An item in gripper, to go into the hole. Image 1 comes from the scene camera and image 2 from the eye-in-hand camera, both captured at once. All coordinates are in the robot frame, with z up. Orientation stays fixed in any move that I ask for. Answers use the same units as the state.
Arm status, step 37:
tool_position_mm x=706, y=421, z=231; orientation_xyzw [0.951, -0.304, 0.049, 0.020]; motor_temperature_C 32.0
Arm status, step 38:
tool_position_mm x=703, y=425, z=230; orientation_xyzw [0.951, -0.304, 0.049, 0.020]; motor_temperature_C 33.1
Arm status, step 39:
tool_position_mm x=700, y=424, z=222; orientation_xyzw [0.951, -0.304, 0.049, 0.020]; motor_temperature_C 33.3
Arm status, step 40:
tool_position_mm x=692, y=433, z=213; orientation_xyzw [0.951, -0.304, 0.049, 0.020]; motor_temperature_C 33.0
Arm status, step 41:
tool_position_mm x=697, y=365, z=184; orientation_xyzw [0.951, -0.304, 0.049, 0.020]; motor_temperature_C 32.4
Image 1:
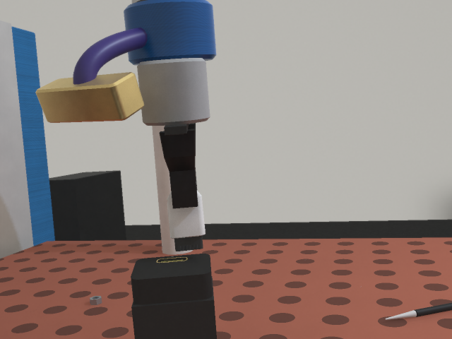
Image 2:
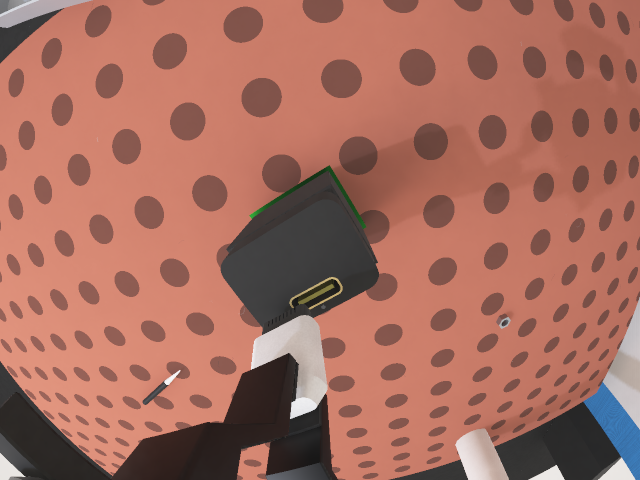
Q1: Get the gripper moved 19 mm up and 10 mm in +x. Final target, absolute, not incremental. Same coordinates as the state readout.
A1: x=707, y=365, z=203

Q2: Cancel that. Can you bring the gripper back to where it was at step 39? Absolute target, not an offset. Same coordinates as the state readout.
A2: x=700, y=424, z=222
